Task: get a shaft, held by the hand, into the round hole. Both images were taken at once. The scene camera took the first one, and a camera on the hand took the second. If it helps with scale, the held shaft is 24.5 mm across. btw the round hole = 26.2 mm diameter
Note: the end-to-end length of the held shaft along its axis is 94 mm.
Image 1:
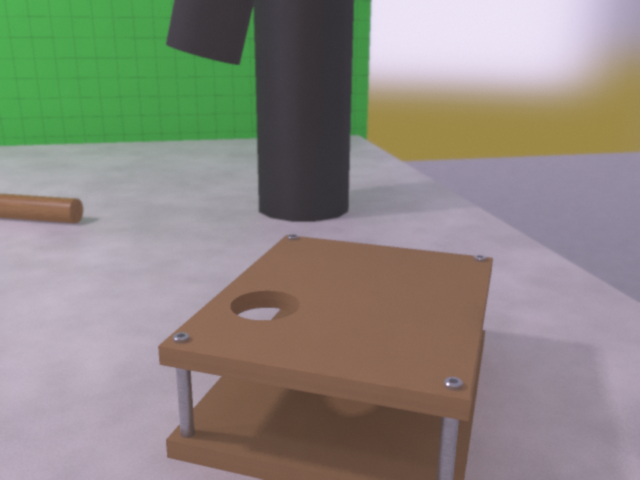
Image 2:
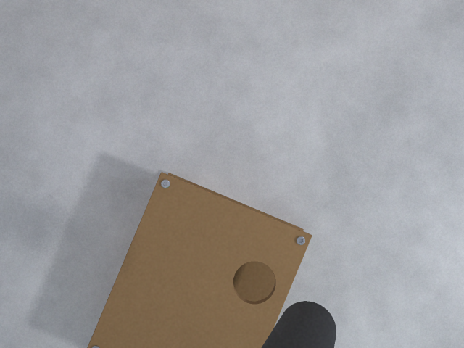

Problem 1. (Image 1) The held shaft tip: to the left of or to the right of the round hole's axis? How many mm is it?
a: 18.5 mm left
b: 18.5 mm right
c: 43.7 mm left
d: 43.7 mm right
a
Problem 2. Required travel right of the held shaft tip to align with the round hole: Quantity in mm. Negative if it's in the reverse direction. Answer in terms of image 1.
18.5
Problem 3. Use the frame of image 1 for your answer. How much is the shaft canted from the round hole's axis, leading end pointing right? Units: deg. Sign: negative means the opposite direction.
-15
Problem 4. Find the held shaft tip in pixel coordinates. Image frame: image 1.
(203, 54)
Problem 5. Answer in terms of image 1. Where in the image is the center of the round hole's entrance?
(265, 304)
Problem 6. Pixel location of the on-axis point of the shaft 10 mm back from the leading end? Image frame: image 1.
(209, 23)
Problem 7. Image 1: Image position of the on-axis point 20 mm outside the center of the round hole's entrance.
(264, 254)
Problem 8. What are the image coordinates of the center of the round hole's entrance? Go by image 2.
(254, 282)
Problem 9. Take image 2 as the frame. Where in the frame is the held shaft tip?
(307, 329)
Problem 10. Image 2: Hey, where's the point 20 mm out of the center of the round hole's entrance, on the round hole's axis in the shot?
(256, 289)
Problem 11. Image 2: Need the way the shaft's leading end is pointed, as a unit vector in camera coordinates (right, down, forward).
[0.26, 0.02, 0.97]
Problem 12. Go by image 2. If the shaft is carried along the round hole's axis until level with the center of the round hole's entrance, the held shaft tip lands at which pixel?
(285, 285)
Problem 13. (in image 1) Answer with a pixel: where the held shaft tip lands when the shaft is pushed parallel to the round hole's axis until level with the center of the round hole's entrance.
(215, 304)
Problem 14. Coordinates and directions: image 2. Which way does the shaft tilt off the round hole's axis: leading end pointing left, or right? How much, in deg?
15 degrees right
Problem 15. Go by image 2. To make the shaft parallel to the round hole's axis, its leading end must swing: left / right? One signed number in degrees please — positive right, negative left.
-15
